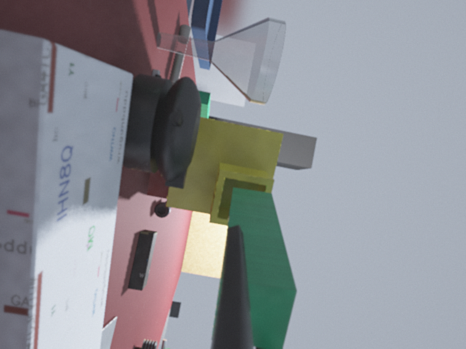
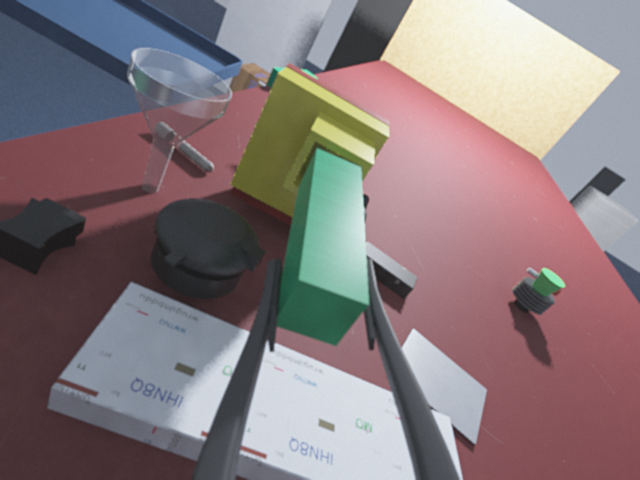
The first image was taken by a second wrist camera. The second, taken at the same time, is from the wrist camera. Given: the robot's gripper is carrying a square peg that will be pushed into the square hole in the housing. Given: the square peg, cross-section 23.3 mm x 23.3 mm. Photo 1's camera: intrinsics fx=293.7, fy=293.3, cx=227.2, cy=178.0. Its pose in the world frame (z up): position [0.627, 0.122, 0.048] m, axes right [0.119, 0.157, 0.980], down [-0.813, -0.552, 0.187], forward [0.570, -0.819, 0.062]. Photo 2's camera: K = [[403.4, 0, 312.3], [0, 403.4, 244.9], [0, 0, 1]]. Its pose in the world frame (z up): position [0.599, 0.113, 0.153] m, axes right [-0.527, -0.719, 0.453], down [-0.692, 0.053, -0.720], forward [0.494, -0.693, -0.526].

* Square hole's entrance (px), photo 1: (241, 201)
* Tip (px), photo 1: (249, 208)
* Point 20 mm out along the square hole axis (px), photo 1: (244, 210)
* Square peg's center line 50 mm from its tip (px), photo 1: (250, 250)
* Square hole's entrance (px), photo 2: (326, 176)
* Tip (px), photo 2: (328, 177)
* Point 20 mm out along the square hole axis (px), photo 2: (321, 192)
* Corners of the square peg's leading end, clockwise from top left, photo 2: (316, 148), (361, 167), (339, 204), (298, 187)
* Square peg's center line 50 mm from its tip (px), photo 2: (324, 238)
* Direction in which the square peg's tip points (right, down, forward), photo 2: [0.07, -0.62, 0.78]
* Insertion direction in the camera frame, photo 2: [0.14, -0.52, 0.84]
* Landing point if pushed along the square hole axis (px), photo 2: (331, 170)
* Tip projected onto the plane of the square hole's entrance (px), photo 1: (247, 204)
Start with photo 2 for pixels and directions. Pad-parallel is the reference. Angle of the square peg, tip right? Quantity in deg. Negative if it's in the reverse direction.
3.9
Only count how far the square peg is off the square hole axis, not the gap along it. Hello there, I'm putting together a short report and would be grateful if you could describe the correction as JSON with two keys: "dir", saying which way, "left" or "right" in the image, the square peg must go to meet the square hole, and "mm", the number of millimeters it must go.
{"dir": "left", "mm": 1.6}
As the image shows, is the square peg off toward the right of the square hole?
Yes
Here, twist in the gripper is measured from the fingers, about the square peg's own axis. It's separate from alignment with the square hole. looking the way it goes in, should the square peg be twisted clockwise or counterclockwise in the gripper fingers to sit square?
counterclockwise
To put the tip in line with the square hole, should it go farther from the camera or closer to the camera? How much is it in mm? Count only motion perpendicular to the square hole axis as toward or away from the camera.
Farther, 4.0 mm
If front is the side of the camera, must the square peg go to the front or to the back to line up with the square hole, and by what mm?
To the back, 4.0 mm.
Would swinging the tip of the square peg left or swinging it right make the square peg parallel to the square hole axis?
Right
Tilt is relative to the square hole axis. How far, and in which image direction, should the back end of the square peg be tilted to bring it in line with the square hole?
5.7° to the left
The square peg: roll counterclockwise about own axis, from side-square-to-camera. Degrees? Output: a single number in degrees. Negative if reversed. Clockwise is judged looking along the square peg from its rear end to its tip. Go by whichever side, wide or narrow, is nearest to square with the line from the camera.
-21.2
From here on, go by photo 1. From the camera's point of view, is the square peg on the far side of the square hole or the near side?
The far side
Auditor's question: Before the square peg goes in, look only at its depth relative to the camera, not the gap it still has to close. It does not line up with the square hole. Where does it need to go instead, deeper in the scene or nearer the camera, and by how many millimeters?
Nearer the camera, 2.6 mm
